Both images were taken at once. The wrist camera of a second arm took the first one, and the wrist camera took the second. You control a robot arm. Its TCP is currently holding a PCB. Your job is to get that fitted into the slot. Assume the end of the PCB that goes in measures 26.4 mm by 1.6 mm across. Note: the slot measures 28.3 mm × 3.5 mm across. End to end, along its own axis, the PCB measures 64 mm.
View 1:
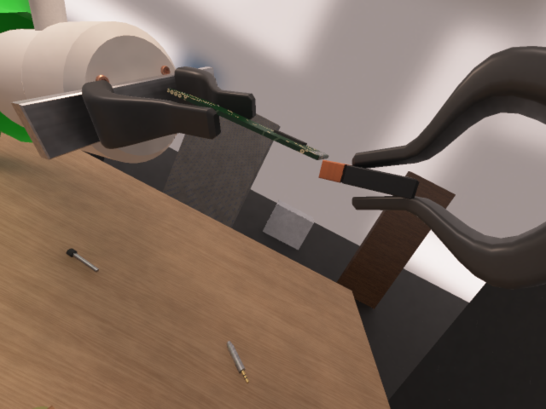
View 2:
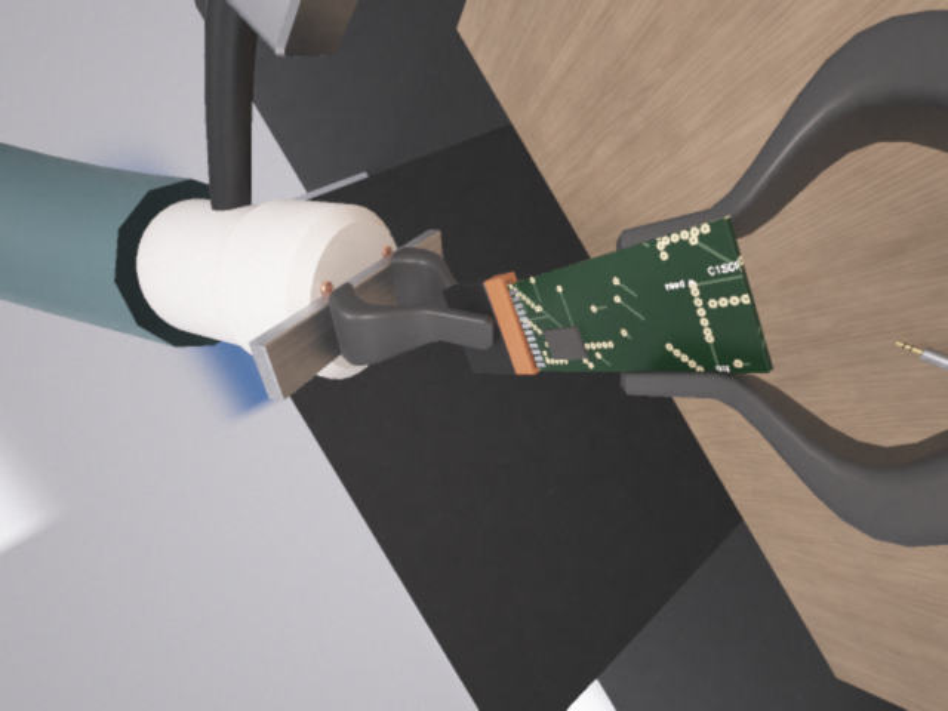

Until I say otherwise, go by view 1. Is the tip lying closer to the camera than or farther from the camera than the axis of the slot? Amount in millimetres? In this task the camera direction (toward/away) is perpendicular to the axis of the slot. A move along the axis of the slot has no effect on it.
0.2 mm closer
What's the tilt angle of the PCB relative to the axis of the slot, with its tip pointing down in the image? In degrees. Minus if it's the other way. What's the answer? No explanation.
12
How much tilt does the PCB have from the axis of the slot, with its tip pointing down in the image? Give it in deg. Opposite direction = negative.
12
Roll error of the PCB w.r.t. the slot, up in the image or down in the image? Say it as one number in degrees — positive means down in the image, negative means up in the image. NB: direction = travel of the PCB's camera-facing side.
2
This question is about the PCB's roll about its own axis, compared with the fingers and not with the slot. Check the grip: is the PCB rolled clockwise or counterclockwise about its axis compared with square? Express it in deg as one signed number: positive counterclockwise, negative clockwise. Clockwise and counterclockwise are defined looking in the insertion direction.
23
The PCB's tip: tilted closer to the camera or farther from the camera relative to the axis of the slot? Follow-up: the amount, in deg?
7 degrees farther
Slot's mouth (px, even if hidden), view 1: (330, 169)
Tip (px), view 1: (324, 157)
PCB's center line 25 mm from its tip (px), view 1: (266, 131)
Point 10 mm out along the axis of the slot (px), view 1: (305, 163)
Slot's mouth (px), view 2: (524, 324)
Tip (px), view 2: (524, 328)
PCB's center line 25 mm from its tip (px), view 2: (584, 319)
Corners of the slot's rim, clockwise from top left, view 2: (505, 281), (512, 277), (541, 364), (535, 369)
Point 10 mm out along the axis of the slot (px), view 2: (550, 321)
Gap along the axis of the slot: 3.3 mm
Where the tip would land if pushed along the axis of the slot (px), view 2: (516, 328)
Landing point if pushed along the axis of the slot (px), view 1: (332, 159)
